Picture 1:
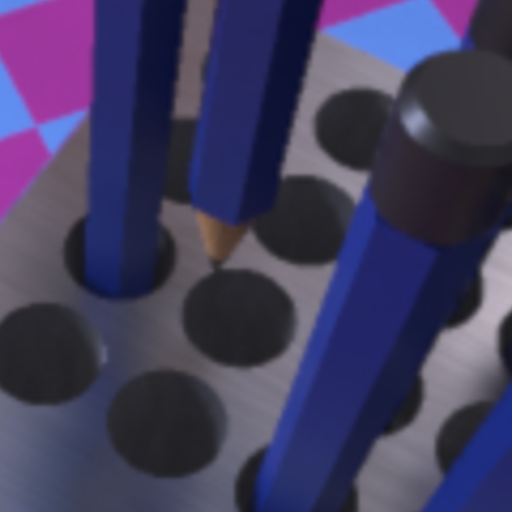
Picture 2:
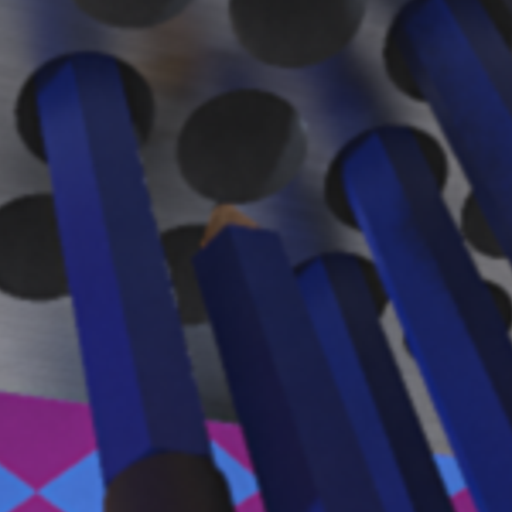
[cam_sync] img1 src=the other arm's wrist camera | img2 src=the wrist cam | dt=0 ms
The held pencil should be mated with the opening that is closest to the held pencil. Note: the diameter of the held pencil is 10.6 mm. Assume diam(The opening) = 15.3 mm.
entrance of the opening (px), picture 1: (239, 317)
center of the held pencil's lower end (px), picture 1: (215, 267)
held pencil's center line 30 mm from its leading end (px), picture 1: (253, 78)
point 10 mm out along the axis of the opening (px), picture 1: (250, 274)
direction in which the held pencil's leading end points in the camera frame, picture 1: [-0.03, 0.50, 0.87]
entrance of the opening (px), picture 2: (242, 148)
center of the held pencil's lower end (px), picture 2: (219, 202)
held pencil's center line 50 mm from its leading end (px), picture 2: (316, 488)
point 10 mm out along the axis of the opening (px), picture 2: (258, 197)
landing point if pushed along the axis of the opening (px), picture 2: (204, 152)
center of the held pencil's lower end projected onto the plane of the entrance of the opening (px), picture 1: (206, 310)
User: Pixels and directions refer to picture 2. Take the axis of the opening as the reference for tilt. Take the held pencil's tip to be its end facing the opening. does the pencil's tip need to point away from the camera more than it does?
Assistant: no
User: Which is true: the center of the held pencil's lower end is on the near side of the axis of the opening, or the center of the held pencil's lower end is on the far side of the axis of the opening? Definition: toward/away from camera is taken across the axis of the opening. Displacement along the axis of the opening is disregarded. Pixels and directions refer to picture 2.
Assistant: near side
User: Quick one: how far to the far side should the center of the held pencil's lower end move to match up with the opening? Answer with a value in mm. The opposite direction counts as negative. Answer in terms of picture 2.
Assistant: 1.0
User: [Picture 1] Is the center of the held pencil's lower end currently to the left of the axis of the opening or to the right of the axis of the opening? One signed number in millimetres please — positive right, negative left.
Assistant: -4.3
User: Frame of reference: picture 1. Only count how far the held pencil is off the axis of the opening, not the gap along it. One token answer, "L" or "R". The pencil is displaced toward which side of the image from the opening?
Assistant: L
